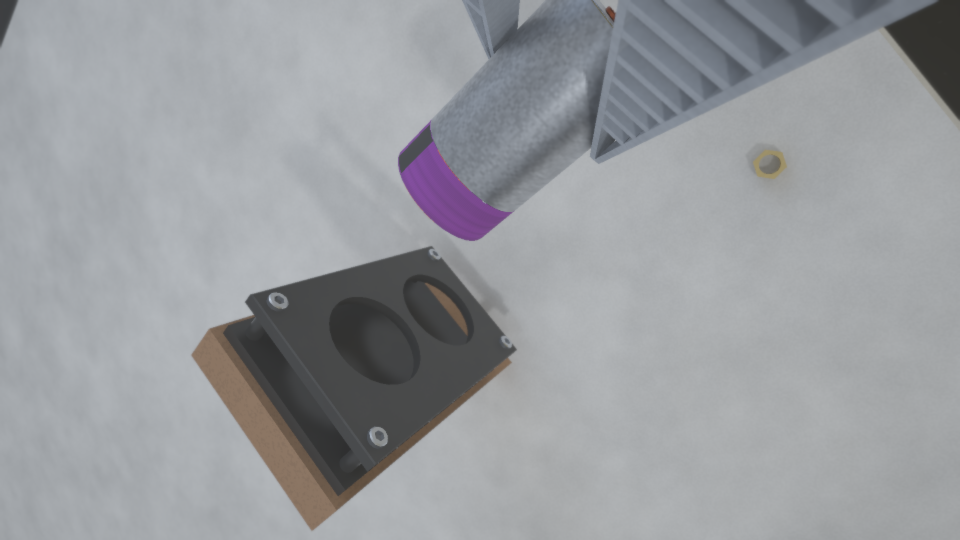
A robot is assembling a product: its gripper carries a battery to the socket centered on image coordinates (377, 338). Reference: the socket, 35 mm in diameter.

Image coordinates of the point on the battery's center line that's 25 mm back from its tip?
(507, 135)
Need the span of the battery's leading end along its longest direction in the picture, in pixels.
118
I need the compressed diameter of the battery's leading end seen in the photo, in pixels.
51
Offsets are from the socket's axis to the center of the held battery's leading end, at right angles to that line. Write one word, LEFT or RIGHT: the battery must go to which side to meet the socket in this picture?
RIGHT
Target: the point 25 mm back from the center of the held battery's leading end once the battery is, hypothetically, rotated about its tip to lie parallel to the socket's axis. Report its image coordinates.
(500, 127)
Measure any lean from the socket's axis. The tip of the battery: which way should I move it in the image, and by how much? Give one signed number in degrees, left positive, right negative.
-6°
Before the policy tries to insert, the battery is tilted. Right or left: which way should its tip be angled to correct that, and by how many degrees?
Right, 6 degrees
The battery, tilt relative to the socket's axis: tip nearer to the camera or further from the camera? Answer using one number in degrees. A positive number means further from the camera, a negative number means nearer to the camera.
2
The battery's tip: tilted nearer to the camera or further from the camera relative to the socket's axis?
further
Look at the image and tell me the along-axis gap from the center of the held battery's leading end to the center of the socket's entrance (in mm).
55
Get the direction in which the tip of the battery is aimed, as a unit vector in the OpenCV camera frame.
[-0.69, 0.54, 0.47]
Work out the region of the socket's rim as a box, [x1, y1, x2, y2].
[329, 297, 420, 384]
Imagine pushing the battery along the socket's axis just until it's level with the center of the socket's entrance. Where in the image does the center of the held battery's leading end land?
(344, 308)
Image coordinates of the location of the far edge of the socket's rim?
(397, 313)
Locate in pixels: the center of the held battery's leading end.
(443, 193)
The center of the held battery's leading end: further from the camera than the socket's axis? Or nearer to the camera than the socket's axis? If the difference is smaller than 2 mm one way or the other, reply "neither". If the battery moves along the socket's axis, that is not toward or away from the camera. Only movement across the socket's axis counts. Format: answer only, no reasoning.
neither
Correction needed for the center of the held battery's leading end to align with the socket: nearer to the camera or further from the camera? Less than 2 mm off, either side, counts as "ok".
ok
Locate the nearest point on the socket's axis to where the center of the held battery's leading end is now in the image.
(481, 229)
